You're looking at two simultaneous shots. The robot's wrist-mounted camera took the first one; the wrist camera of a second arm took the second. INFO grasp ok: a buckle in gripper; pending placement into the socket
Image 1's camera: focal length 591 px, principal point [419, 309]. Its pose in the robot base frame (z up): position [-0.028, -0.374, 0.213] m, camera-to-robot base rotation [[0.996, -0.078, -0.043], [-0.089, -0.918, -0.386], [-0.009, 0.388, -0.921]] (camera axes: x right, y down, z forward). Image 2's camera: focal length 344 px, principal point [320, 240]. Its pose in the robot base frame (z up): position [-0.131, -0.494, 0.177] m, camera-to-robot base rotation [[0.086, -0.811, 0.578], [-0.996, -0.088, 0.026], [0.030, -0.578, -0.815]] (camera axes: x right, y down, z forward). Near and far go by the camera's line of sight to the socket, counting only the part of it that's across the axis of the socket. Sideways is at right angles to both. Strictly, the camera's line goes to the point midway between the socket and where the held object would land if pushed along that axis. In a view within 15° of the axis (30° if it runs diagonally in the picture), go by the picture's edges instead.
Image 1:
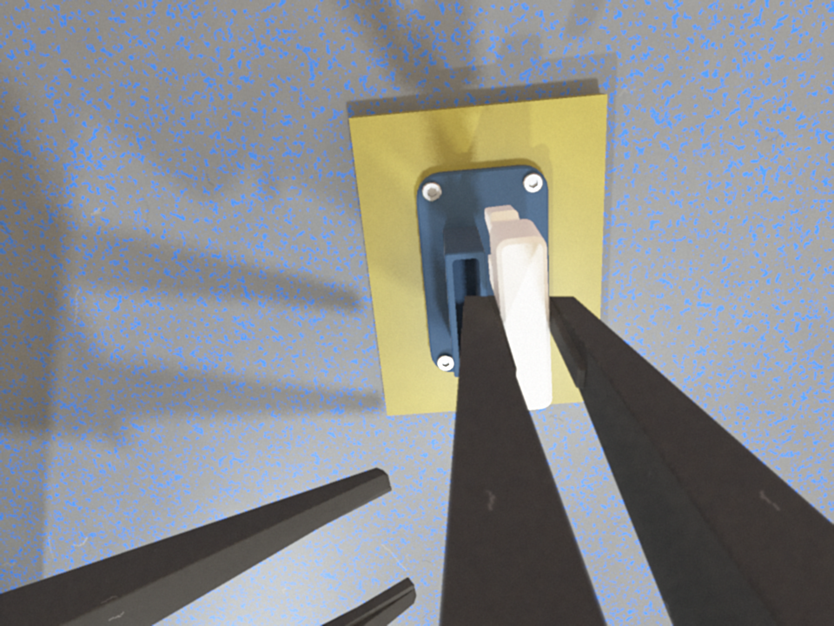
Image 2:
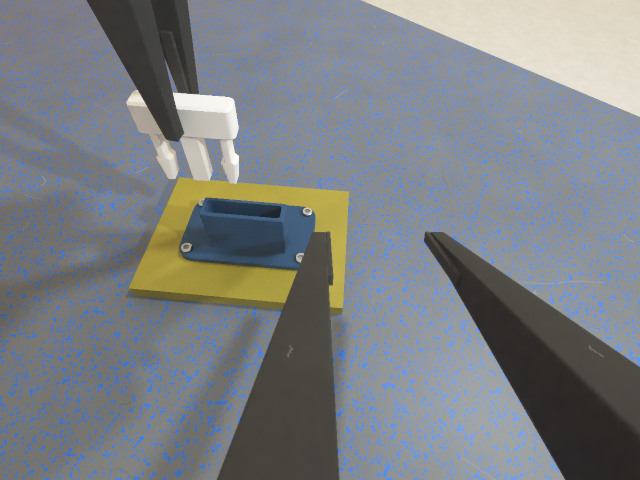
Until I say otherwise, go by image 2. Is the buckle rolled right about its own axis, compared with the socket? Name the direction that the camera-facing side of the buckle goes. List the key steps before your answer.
Across its leading end, its midline runs from [169, 173] to [237, 178]
Matched to the socket, that would run from [170, 172] to [237, 179]
So it's rolled about 2° right
=> yes
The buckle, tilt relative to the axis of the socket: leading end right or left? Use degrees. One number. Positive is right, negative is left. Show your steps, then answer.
Leading end at [203, 176]
30 mm back along its center line: [188, 125]
If it were straight, that would be at [186, 125]
The difference has a component of 1.5 px right
At about 2.42 px/mm, that's 1.5 / 2.42 = 0.6 mm
Its rear end leans asin(0.6 / 30) = 1° that way, so its leading end points left
=> -1
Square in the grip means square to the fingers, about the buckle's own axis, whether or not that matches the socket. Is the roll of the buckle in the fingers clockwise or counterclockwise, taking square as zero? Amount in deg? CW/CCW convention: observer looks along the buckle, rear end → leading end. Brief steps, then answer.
Across its leading end, its midline runs from [169, 173] to [237, 178]
Square in the fingers, that would run from [171, 170] to [236, 181]
So it's rolled about 7° counterclockwise
=> 7 degrees counterclockwise
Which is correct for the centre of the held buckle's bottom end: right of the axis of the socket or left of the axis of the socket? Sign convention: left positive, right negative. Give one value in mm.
14.1
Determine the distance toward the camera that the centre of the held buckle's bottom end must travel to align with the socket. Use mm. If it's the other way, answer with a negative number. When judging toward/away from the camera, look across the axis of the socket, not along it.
17.4
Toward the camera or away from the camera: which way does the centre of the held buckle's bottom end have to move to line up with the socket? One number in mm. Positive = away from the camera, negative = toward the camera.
-17.4
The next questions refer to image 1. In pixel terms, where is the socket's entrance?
[469, 317]
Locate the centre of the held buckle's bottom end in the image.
[502, 265]
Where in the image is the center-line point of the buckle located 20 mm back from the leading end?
[512, 292]
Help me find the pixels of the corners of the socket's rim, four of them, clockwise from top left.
[451, 260], [479, 257], [485, 370], [459, 372]
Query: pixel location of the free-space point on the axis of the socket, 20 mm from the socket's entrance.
[473, 345]
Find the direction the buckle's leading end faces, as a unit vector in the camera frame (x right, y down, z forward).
[0.00, -0.41, 0.91]
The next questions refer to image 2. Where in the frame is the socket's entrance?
[243, 208]
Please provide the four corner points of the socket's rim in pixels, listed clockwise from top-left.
[207, 199], [282, 206], [279, 218], [203, 211]
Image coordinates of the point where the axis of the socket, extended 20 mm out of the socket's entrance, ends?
[236, 180]
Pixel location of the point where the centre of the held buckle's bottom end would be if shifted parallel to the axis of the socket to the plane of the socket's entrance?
[209, 191]
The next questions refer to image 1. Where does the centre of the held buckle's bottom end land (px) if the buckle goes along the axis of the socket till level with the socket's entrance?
[497, 253]
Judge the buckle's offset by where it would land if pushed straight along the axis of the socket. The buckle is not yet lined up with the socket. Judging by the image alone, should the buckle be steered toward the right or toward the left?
Toward the left
